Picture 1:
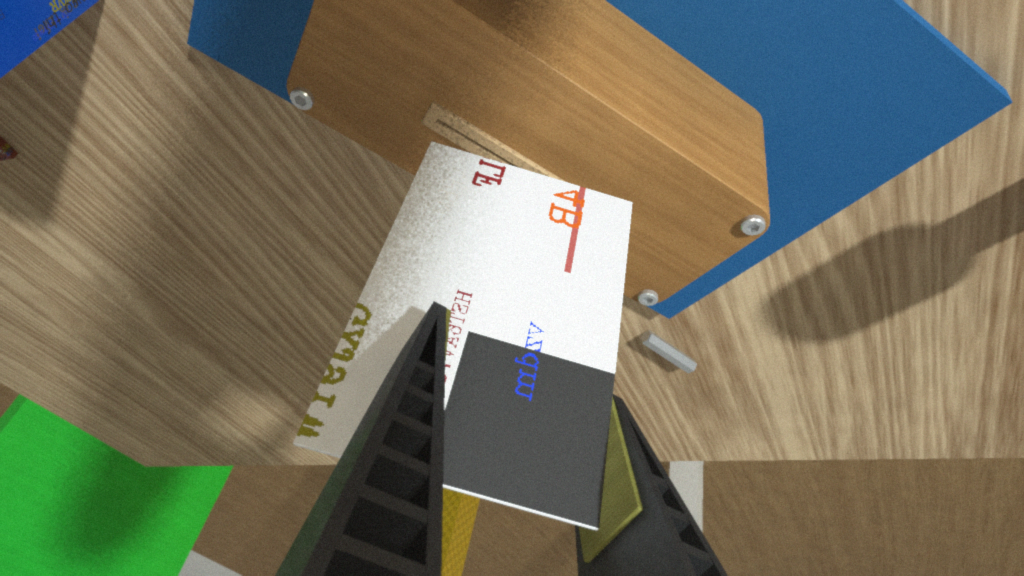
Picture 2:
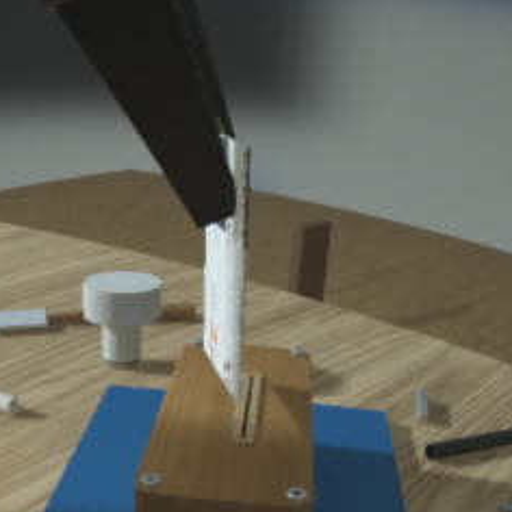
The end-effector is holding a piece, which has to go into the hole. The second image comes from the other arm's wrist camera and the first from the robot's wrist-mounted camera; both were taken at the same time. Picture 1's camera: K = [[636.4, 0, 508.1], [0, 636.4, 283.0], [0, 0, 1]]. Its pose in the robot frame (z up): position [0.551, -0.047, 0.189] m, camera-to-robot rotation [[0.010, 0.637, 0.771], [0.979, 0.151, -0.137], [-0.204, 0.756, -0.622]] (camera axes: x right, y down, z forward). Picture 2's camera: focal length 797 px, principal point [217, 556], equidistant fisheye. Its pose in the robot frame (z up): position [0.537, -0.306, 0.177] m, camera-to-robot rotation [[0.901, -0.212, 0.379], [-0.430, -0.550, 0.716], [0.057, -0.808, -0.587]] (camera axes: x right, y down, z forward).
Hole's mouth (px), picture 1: [521, 171]
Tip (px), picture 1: [532, 172]
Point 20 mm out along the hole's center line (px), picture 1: [507, 221]
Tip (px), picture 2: [221, 375]
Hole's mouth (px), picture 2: [247, 404]
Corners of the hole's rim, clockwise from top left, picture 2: [250, 376], [253, 376], [245, 436], [241, 436]
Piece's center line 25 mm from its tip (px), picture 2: [222, 310]
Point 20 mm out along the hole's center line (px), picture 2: [252, 353]
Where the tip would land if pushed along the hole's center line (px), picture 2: [219, 402]
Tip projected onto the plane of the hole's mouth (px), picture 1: [539, 146]
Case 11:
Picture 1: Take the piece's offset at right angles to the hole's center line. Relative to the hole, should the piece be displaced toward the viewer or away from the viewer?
Away from the viewer
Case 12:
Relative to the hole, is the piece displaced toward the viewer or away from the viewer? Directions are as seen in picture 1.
Toward the viewer
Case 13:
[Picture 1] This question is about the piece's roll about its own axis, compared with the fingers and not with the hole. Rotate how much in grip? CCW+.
-18°
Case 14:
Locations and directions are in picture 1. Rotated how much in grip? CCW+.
+18°
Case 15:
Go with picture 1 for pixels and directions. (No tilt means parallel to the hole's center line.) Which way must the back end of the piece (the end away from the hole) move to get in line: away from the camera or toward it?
Away from the camera
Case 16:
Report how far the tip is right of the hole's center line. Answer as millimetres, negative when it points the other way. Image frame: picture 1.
3
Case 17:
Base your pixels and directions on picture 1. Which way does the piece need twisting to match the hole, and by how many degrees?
Clockwise, 18°
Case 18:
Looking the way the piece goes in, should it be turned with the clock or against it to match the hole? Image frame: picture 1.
With it
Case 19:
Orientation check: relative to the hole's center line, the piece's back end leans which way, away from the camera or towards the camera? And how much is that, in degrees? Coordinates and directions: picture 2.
0°
